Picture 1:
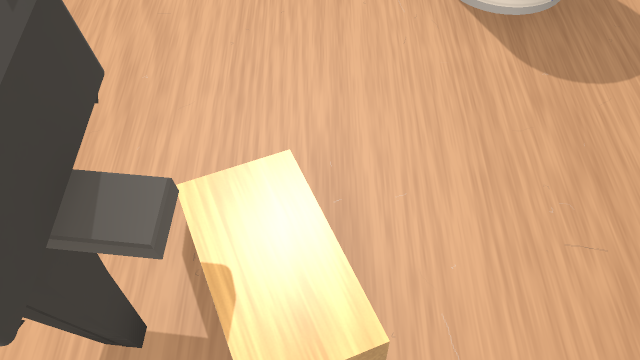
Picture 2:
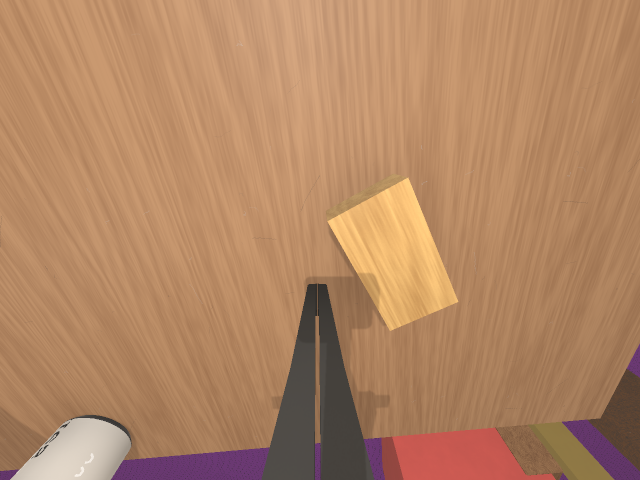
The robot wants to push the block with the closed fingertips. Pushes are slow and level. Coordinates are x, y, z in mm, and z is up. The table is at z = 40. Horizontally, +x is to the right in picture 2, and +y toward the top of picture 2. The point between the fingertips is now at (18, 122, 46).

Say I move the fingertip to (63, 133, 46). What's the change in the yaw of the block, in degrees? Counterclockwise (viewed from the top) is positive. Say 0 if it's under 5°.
22

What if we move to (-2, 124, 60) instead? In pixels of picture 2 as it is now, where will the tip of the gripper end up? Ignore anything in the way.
(286, 295)

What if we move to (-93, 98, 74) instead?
(141, 344)

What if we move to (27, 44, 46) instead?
(327, 365)

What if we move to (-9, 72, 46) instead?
(283, 340)

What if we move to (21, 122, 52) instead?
(320, 292)

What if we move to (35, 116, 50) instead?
(340, 296)
